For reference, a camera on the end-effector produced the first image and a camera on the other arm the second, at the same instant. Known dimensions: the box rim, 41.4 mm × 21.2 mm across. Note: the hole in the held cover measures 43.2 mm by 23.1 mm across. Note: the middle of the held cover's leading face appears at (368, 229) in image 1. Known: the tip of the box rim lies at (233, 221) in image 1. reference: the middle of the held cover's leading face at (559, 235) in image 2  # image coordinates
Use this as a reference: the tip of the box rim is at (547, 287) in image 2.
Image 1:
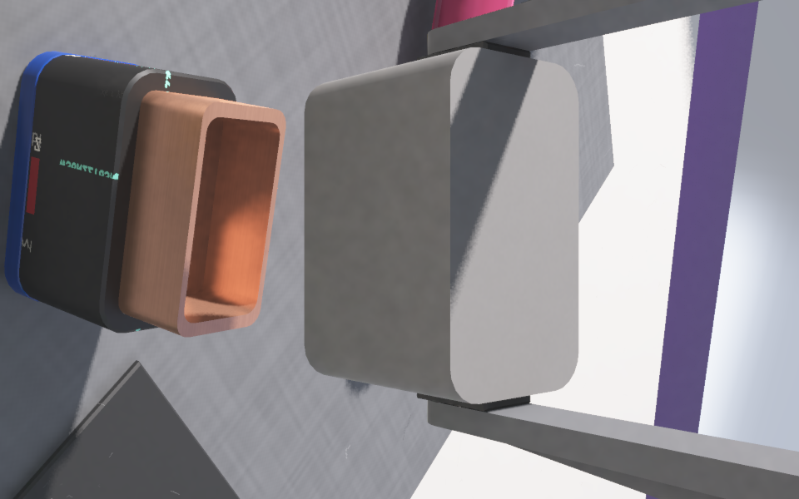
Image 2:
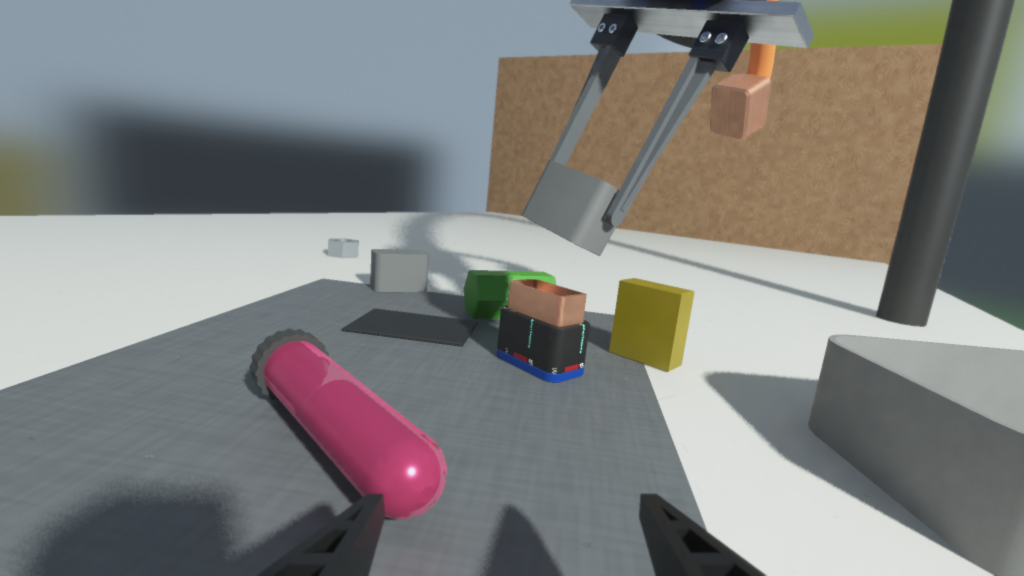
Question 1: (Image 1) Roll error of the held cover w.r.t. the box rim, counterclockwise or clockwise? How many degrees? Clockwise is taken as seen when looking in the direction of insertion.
Clockwise, 1°
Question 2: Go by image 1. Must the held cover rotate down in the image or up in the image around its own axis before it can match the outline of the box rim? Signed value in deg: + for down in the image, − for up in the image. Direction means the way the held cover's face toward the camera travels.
+1
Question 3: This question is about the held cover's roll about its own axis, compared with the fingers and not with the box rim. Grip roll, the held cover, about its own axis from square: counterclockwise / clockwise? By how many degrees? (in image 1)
0°
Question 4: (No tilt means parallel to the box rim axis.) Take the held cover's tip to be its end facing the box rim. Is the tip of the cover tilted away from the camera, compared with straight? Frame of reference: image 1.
Yes
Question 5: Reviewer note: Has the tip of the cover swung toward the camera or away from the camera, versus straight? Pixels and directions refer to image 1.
The tip has swung 19° away from the camera.
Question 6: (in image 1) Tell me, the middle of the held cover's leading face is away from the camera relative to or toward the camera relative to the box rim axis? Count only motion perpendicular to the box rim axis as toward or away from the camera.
Toward
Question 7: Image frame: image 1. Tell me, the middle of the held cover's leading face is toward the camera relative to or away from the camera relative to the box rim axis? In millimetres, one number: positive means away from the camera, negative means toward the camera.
-1
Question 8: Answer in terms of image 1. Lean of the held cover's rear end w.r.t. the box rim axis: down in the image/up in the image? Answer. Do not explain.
Up
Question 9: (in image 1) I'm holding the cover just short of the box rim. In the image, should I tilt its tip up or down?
Up
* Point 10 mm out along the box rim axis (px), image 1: (275, 232)
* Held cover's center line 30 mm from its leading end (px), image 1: (506, 226)
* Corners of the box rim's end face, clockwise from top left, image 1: (204, 100), (288, 110), (258, 324), (175, 339)
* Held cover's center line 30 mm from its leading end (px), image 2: (586, 183)
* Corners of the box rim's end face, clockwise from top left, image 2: (507, 280), (534, 278), (589, 294), (562, 297)
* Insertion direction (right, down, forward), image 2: [-0.10, 0.97, 0.21]
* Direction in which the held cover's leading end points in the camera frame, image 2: [-0.45, 0.88, 0.16]
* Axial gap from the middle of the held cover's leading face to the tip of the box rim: 29 mm
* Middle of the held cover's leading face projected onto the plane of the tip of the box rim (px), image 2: (553, 289)
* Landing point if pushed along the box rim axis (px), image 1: (237, 195)
